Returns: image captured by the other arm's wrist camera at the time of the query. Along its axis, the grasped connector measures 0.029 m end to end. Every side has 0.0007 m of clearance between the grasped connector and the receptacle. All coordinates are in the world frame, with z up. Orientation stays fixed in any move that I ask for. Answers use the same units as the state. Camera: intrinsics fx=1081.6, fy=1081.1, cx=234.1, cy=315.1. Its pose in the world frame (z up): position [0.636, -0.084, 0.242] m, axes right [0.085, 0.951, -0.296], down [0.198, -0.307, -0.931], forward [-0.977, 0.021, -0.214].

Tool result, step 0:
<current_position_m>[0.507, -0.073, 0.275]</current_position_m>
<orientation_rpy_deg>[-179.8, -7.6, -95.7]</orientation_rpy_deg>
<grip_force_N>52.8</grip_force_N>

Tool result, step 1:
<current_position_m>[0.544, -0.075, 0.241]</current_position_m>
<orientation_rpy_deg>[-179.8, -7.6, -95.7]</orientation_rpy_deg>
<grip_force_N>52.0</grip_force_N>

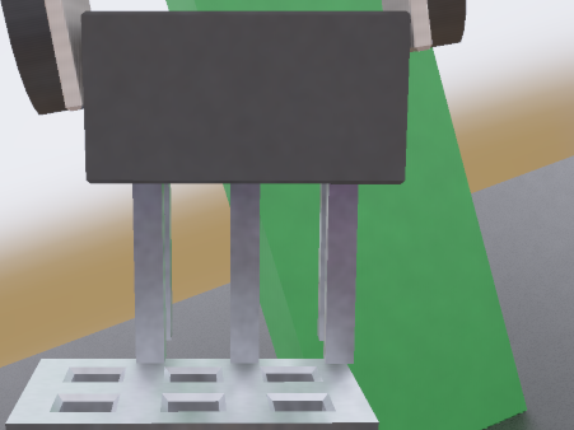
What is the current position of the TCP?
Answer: [0.544, -0.075, 0.241]
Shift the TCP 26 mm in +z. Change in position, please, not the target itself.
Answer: [0.000, 0.000, 0.026]
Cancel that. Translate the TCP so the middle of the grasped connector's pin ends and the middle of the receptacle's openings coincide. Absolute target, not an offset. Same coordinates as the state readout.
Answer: [0.556, -0.080, 0.242]
